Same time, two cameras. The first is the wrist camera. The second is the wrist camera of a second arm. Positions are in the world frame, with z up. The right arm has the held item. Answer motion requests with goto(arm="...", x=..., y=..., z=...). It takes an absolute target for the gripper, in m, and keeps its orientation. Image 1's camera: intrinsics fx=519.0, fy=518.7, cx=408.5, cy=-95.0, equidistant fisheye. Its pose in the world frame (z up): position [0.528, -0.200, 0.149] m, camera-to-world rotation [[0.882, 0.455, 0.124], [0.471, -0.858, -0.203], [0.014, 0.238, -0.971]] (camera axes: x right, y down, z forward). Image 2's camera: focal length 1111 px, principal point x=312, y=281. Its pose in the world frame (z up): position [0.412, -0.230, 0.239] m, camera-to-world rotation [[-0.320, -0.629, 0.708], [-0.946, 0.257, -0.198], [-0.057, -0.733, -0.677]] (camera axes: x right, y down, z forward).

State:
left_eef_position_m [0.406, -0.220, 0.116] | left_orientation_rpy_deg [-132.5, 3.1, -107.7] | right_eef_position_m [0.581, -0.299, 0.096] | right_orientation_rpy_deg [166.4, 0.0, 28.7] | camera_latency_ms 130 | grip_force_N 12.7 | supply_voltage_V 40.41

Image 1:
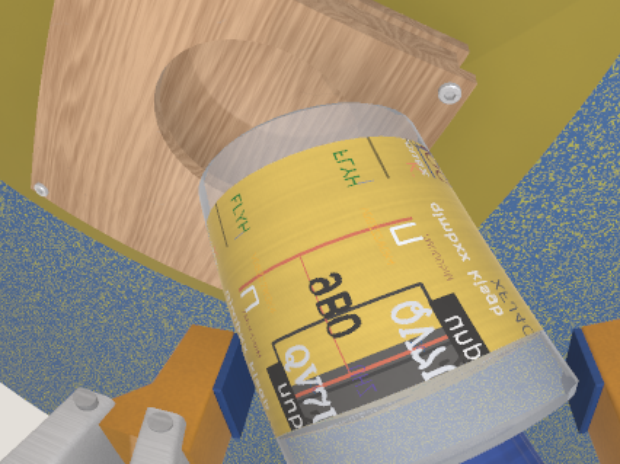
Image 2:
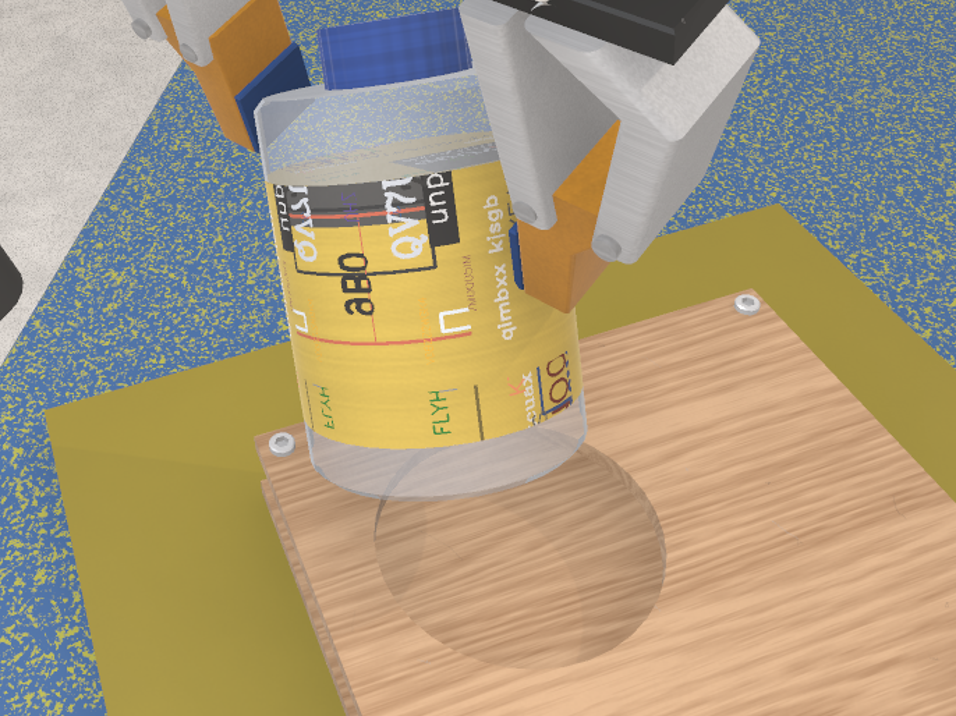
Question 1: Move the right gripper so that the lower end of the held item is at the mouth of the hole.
goto(arm="right", x=0.564, y=-0.308, z=0.081)
